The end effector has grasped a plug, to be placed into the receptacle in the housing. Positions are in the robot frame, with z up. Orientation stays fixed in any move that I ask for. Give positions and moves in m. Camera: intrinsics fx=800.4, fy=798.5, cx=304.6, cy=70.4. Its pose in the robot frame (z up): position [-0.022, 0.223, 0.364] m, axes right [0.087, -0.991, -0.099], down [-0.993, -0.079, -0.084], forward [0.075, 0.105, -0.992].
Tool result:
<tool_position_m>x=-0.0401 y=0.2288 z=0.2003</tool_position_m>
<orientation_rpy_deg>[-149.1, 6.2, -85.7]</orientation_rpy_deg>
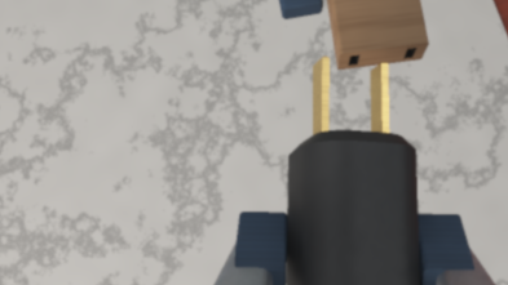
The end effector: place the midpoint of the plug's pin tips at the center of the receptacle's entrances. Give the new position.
x=-0.0370 y=0.2225 z=0.1870
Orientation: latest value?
[-149.1, 6.2, -85.7]
